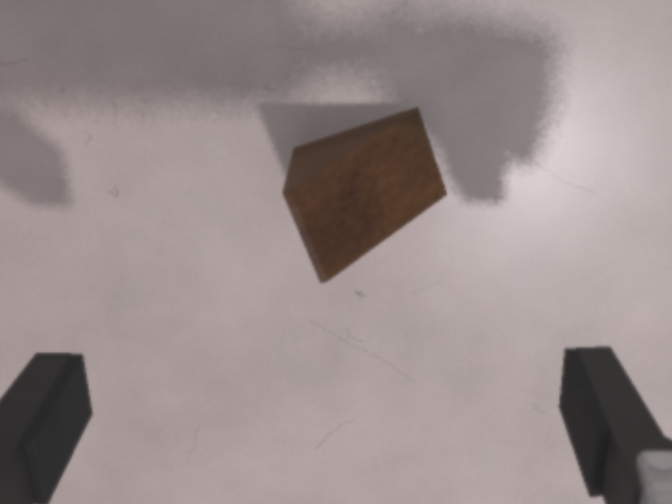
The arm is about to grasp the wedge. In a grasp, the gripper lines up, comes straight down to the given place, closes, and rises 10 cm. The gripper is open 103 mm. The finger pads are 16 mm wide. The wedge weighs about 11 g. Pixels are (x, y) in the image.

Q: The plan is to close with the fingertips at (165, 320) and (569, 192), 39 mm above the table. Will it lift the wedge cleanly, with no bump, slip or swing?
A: No.
